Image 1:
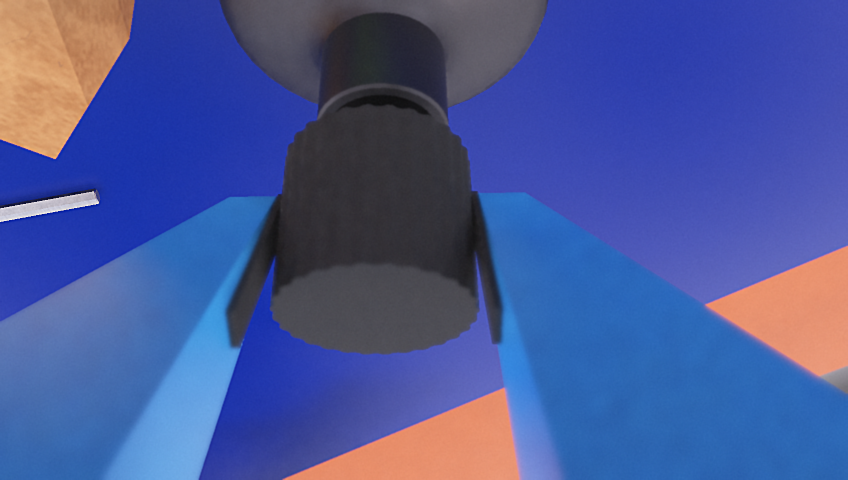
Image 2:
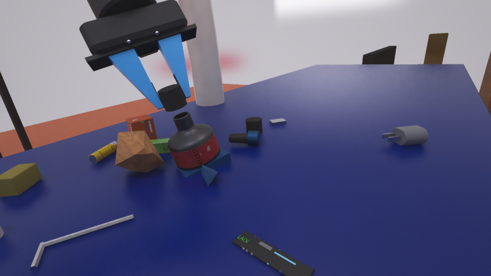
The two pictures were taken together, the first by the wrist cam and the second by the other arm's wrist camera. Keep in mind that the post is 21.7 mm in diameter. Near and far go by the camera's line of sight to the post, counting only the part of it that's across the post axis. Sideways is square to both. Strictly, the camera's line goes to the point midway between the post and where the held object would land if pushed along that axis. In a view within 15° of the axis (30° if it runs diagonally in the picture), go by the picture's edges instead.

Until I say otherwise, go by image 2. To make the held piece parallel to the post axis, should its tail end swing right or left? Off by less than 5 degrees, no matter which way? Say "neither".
neither

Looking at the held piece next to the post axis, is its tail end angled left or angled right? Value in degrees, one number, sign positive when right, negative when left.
0

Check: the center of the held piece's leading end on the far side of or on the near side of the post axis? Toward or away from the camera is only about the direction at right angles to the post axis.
far side

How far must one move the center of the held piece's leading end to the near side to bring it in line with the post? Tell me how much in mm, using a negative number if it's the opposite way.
4.8
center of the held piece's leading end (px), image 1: [378, 166]
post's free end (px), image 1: [382, 132]
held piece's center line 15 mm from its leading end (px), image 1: [376, 252]
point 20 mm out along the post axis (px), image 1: [381, 235]
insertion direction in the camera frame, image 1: [-0.02, -0.85, 0.52]
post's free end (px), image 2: [181, 115]
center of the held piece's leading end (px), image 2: [176, 106]
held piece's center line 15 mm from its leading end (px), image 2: [171, 95]
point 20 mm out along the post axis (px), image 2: [174, 100]
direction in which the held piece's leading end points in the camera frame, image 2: [0.26, 0.85, 0.46]
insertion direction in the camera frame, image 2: [0.26, 0.85, 0.46]
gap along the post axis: 10.8 mm
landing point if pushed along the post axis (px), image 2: [179, 114]
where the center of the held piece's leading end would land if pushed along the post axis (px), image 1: [379, 112]

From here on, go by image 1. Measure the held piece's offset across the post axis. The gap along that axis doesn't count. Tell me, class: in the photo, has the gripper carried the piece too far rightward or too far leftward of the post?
It has carried it too far leftward.

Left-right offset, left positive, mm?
0.6 mm
